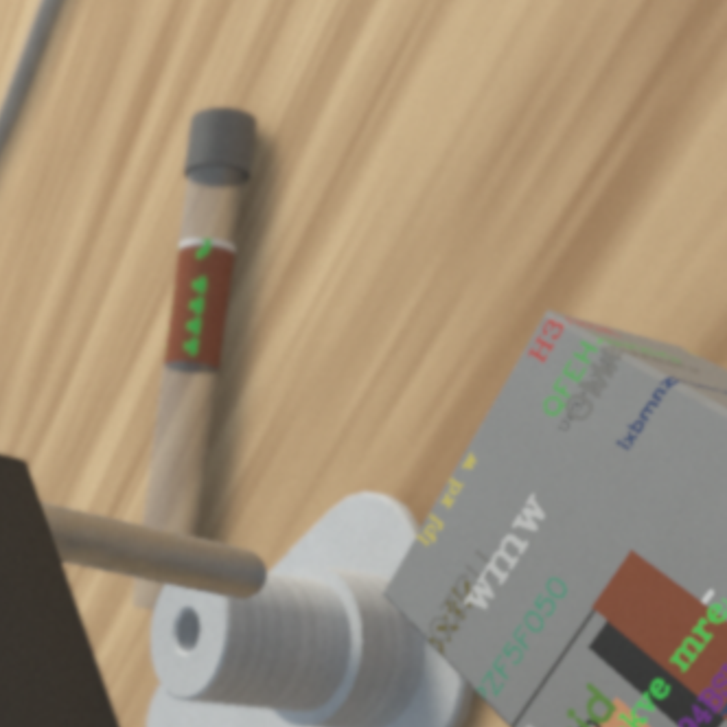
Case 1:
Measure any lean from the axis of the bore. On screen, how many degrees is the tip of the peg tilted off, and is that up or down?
3°, down
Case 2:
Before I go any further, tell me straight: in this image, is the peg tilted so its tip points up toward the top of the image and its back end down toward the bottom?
No
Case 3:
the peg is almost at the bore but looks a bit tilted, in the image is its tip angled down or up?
its tip is angled down.
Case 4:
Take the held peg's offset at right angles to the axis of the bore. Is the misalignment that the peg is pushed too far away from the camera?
No
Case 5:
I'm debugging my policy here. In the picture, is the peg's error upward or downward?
Upward
